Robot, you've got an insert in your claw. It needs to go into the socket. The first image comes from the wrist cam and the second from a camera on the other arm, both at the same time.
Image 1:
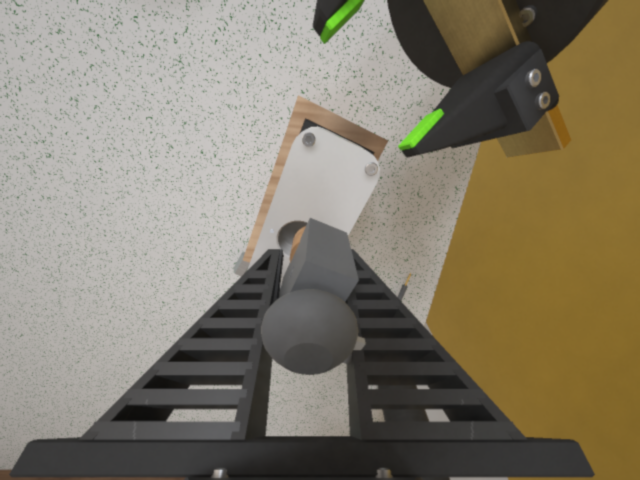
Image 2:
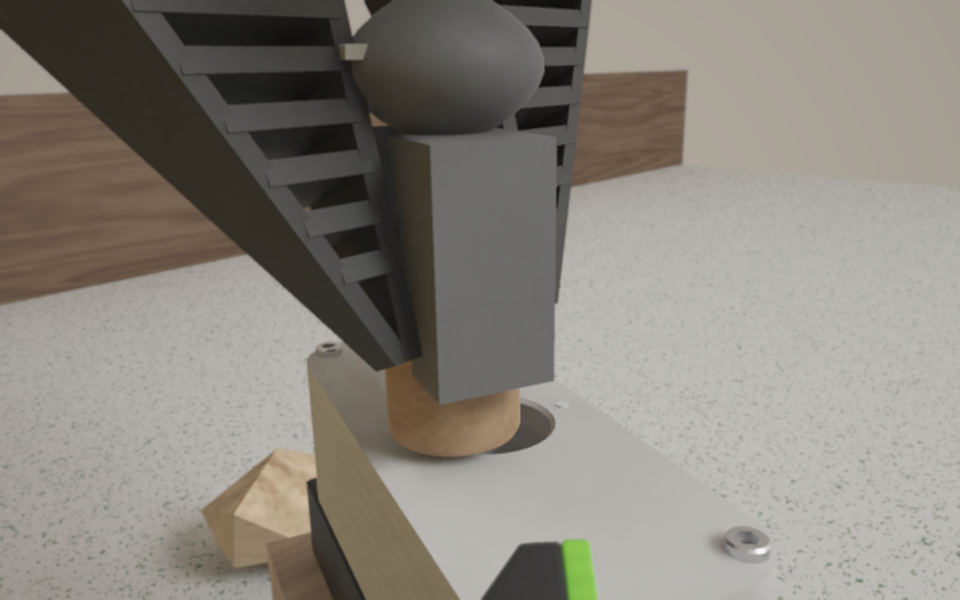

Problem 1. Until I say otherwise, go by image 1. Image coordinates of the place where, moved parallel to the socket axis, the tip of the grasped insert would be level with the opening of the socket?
(314, 241)
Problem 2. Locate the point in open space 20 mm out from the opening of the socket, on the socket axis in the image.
(294, 263)
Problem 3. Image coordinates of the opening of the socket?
(298, 241)
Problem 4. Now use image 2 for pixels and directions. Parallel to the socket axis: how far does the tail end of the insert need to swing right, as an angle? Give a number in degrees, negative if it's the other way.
0
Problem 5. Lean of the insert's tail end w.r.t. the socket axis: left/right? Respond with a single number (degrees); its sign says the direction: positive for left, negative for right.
0
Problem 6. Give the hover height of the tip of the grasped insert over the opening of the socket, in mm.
2.1 mm
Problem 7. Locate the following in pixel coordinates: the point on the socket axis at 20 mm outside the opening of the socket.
(485, 305)
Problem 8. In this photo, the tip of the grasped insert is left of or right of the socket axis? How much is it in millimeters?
Left, 5.3 mm
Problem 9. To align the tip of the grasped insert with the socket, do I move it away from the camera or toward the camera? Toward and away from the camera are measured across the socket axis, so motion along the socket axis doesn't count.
Away
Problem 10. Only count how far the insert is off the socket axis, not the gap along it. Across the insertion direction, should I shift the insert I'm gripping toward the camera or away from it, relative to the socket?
I should shift it away from the camera.
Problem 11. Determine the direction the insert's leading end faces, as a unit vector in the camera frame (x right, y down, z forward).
[0.02, 0.96, 0.29]
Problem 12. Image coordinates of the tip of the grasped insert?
(454, 426)
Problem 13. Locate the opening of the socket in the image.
(487, 421)
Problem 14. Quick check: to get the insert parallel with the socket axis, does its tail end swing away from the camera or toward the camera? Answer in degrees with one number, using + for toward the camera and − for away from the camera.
0
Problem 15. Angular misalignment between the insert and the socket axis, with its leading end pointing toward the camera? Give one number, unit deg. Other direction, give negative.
0
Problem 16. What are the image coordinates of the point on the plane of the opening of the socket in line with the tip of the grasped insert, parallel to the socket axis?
(454, 438)
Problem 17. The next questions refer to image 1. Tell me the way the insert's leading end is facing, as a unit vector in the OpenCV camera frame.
[0.00, -0.45, 0.89]
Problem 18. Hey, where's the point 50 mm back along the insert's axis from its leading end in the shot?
(310, 321)
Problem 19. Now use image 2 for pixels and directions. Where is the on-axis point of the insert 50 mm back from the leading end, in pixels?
(444, 94)
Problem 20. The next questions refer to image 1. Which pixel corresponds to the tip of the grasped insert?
(314, 243)
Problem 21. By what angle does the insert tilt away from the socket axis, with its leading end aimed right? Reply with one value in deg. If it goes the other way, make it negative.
0
